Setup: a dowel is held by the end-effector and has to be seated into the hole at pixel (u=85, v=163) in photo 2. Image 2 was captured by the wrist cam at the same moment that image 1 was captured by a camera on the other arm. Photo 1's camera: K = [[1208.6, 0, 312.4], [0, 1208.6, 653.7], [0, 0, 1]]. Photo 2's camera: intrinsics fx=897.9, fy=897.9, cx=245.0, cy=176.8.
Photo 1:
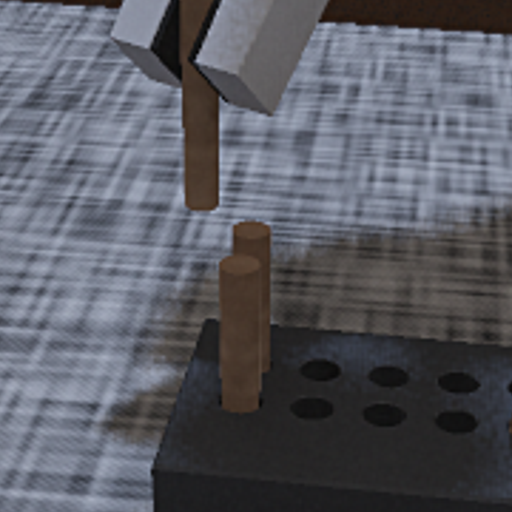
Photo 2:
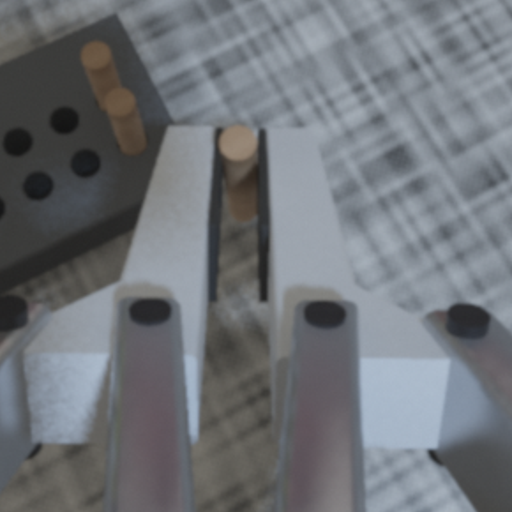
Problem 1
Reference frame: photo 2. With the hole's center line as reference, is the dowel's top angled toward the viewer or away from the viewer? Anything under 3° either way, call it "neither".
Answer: neither
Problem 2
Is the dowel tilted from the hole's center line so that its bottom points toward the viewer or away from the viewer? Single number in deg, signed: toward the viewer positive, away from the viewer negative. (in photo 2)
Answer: +1
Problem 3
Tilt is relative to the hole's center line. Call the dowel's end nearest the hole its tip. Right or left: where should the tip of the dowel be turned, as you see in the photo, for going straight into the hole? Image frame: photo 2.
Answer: left
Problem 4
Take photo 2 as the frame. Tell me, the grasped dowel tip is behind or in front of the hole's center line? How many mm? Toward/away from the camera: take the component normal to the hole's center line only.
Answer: in front, 21.0 mm
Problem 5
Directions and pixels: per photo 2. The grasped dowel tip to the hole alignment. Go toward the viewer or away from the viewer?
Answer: away
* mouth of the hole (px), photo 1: x=320, y=369
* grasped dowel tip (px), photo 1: x=201, y=204
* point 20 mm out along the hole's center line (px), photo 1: x=325, y=243
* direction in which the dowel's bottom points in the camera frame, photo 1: [-0.06, 0.69, 0.72]
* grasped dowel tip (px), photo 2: x=243, y=208
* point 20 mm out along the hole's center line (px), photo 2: x=68, y=128
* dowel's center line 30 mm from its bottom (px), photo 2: x=239, y=154
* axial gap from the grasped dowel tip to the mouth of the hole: 12.4 mm
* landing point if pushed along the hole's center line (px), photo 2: x=243, y=224
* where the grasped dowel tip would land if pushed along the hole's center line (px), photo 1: x=203, y=275
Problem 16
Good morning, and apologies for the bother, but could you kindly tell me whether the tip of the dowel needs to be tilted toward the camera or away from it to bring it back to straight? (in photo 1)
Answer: Toward
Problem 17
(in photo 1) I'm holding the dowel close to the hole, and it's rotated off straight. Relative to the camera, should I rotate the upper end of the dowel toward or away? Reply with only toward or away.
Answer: away
